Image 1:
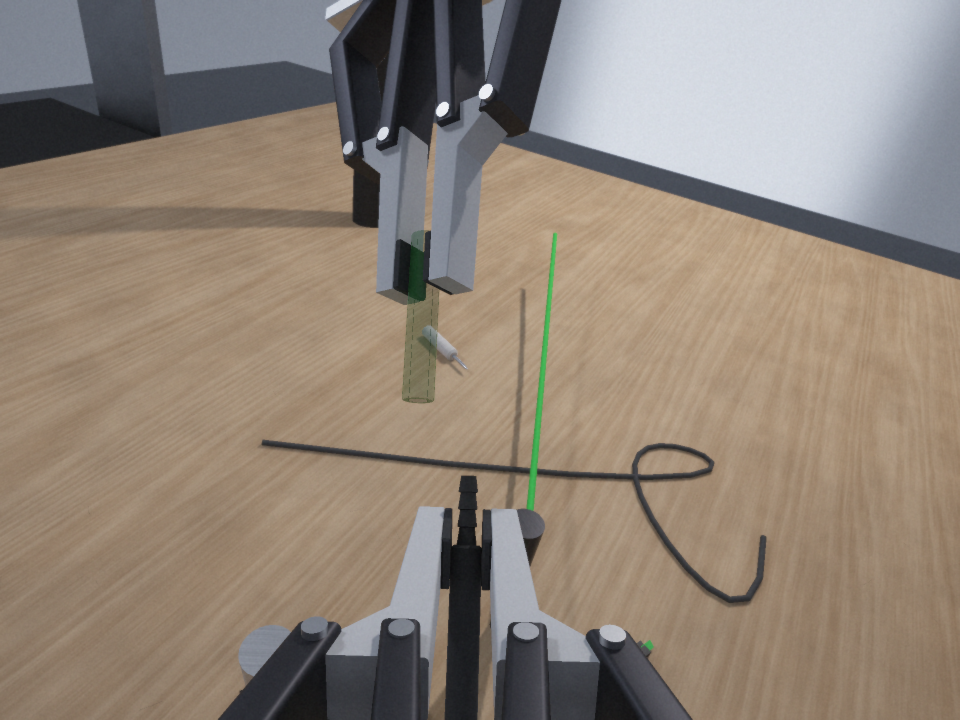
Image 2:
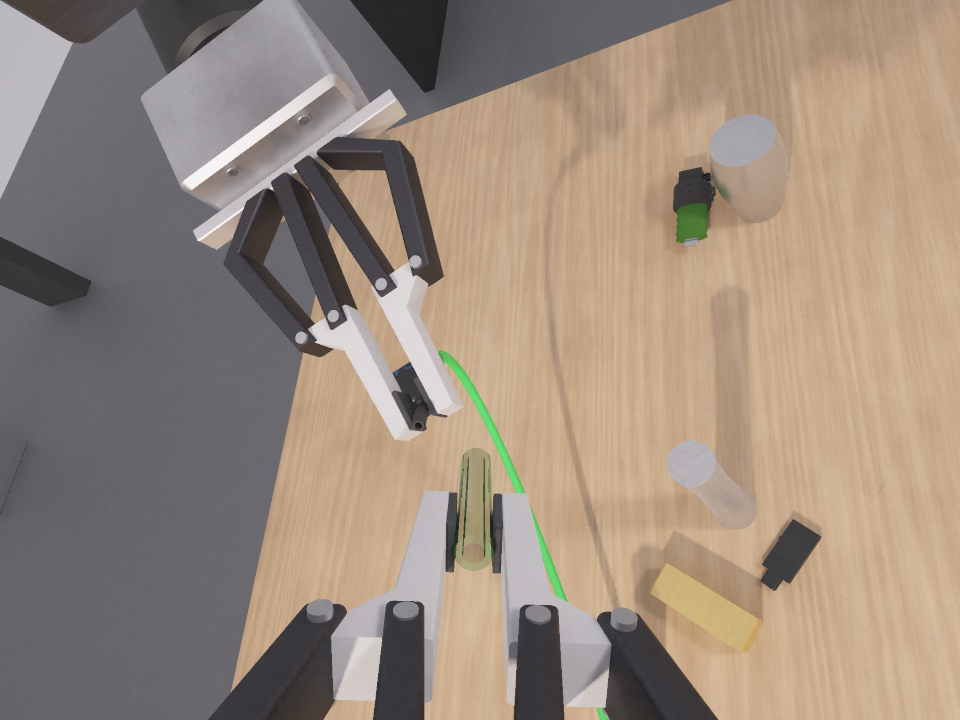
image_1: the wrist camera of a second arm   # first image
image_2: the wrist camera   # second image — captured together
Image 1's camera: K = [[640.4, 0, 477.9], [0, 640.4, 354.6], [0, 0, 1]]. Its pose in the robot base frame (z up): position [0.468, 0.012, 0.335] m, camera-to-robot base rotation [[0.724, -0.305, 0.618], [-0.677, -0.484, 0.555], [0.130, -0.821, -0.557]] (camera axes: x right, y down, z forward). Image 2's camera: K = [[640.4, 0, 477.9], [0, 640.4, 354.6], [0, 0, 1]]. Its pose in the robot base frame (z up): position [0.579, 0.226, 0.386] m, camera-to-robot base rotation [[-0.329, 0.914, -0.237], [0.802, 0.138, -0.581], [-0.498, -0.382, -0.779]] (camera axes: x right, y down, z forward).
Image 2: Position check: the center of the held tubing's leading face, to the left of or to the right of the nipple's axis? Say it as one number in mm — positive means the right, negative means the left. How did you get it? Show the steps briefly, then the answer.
Leading end at (476, 461), nipple at (418, 425)
Gap along the axis ≈ 21.3 mm
Pushed straight on, it lands at (477, 434)
Its miss has a component of 59.5 px to the right
Scale that way ≈ 2.98 px/mm
Offset = 59.5 / 2.98 = 20.0 mm
Answer: 20.0
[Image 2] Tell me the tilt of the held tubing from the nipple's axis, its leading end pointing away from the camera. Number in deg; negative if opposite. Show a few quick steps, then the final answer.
Leading end at (476, 461)
30 mm back along its center line: (474, 510)
If it were straight, that would be at (474, 510)
The difference has a component of 0.0 px further from the camera
At about 3.48 px/mm, that's 0.0 / 3.48 = 0.0 mm
Its rear end leans asin(0.0 / 30) = 0° that way
Answer: 0
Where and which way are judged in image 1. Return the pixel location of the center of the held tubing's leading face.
(418, 400)
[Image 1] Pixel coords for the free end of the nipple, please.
(468, 475)
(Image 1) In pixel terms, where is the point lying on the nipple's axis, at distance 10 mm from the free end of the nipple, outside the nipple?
(470, 436)
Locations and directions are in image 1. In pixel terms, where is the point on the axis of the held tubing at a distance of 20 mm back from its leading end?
(421, 332)
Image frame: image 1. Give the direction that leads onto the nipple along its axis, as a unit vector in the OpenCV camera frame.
[-0.03, 0.97, -0.26]
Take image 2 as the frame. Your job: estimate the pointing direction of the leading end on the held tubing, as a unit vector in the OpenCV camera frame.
[0.01, -0.26, 0.96]
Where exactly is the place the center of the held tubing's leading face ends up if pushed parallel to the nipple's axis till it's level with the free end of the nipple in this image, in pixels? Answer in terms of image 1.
(413, 477)
